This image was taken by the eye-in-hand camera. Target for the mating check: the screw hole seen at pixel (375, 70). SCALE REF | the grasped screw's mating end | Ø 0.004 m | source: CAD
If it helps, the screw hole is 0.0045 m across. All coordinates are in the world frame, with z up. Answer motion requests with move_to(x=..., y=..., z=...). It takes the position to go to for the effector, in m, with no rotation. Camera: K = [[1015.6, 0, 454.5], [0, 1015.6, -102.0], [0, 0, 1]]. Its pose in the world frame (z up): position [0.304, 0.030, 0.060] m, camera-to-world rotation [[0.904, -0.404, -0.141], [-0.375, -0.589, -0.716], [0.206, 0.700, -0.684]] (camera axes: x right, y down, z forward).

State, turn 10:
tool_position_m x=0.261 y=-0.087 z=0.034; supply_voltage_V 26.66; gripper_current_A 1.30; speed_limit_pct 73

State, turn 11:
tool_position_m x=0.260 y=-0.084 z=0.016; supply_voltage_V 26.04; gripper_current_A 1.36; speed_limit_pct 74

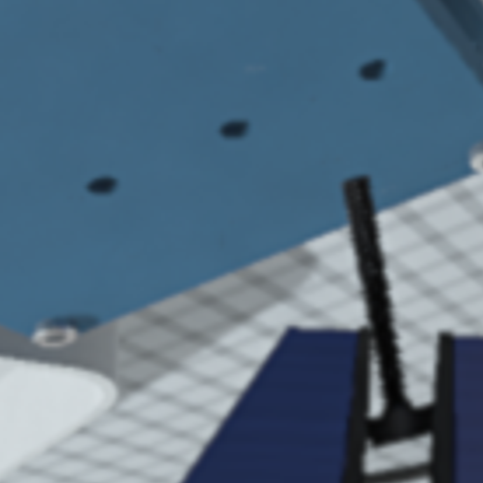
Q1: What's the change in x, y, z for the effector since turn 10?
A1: x=-0.001 y=0.003 z=-0.018
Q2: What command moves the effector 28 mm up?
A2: move_to(x=0.260, y=-0.084, z=0.044)
